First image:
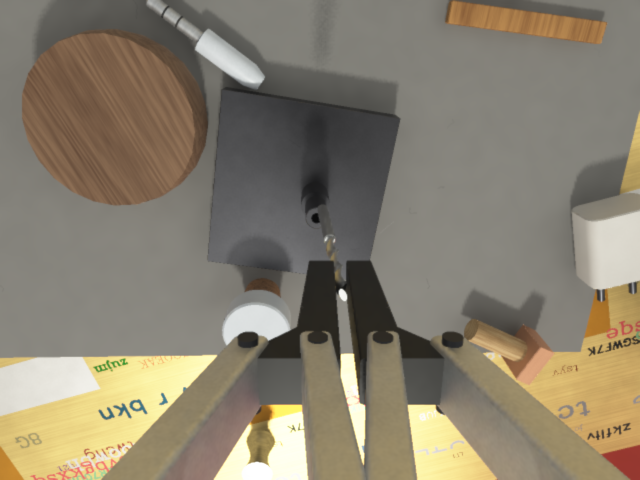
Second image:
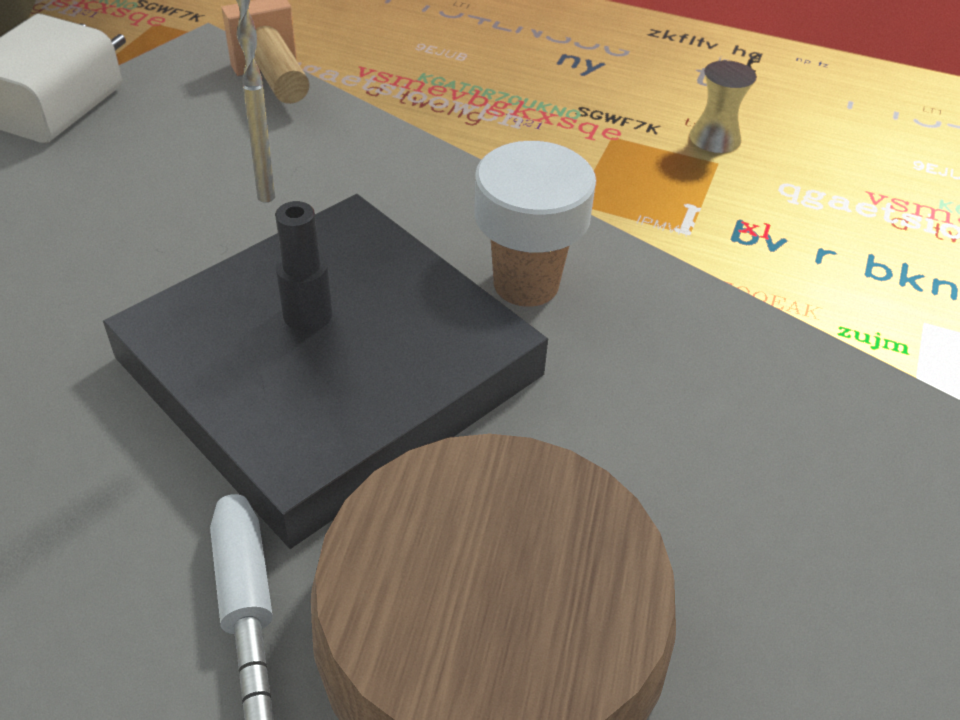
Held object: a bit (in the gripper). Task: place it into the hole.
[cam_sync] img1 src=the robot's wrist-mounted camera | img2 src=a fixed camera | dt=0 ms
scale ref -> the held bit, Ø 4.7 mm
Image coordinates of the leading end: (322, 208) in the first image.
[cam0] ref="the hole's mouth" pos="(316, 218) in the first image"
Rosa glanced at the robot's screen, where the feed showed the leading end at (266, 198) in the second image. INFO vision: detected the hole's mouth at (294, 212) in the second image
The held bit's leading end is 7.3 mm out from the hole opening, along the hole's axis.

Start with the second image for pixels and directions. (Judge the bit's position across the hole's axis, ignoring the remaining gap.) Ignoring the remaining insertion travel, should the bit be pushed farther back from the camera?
Yes.

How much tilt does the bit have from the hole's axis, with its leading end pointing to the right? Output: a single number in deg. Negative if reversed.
-1

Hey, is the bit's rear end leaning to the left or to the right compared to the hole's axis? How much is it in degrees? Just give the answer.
right, 1°

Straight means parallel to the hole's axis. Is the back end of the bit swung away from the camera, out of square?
Yes

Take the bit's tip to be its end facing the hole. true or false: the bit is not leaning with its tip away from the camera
true

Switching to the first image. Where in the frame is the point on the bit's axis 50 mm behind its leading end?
(335, 262)

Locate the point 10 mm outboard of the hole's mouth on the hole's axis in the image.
(317, 225)

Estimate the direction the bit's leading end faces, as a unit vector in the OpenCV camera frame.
[-0.08, -0.43, 0.90]

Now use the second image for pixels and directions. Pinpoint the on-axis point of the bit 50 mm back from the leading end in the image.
(244, 12)

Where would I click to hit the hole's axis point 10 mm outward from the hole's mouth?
(290, 182)

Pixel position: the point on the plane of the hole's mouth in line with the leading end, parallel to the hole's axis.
(269, 220)

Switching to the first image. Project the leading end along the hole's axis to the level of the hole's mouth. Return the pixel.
(321, 204)
